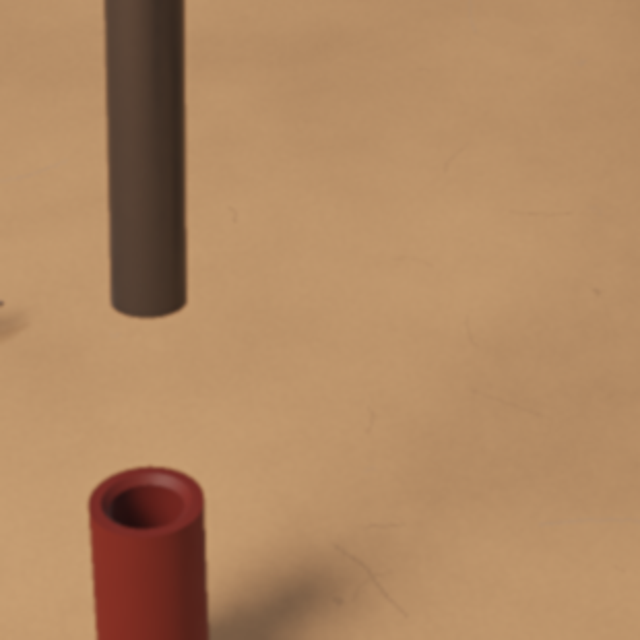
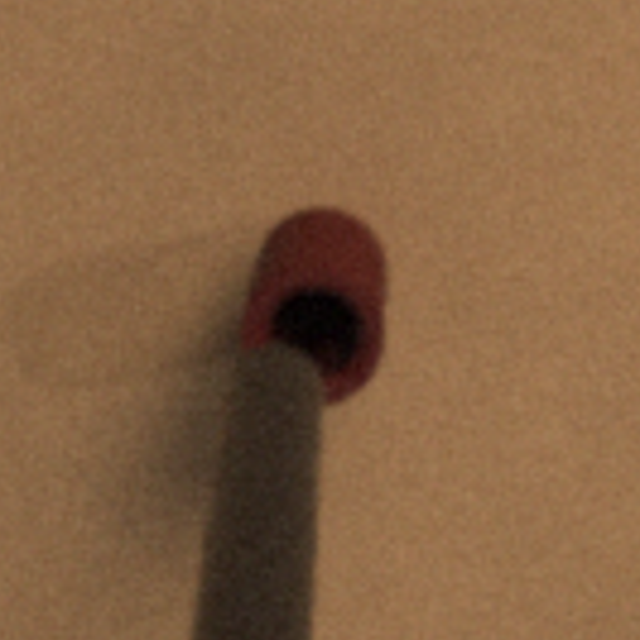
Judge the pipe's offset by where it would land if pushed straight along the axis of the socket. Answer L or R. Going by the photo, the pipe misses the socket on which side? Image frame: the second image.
L

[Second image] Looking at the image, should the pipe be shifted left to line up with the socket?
No

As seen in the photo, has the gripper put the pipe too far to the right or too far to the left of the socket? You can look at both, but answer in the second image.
It has put it too far to the left.

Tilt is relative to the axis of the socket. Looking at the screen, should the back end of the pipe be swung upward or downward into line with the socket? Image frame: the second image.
upward

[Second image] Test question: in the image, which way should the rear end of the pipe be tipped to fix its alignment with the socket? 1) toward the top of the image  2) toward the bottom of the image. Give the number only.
1

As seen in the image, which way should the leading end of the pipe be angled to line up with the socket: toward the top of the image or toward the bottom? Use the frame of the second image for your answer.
bottom

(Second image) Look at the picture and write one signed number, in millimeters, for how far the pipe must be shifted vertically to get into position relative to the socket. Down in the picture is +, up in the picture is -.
+2.4 mm

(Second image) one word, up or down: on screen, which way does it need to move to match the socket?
down
